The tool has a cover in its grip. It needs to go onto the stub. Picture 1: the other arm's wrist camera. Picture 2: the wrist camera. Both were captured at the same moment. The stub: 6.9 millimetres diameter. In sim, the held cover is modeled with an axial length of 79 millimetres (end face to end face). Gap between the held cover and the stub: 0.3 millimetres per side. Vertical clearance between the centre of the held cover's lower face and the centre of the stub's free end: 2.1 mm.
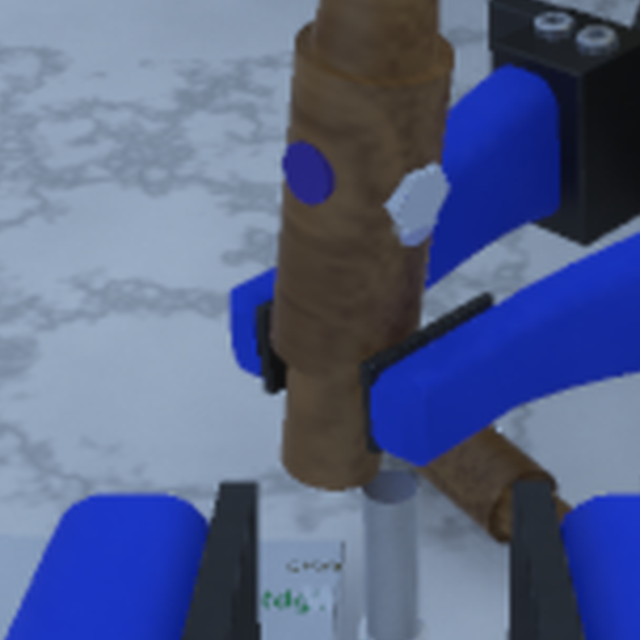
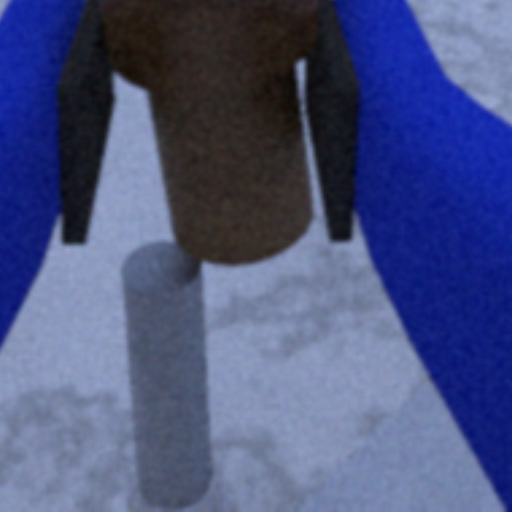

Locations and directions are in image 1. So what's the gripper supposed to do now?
Swing the cover's top 6° to the left, pivoting on its bottom. Shift the cover 7 mm to the right and 3 mm toward the viewer. Then guide it straight on.
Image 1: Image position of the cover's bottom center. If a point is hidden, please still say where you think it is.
(331, 459)
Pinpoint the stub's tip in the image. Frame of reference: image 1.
(390, 486)
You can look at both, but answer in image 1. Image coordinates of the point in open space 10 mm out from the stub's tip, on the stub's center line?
(389, 420)
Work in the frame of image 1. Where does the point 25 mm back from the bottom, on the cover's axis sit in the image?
(349, 291)
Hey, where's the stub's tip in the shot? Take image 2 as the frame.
(161, 266)
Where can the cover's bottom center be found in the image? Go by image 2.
(243, 217)
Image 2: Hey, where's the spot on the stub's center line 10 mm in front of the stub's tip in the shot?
(155, 162)
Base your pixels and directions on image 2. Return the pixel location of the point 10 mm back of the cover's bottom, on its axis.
(228, 120)
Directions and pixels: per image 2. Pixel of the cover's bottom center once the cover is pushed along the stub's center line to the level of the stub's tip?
(243, 237)
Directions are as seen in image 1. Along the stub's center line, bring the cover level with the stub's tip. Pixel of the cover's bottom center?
(331, 473)
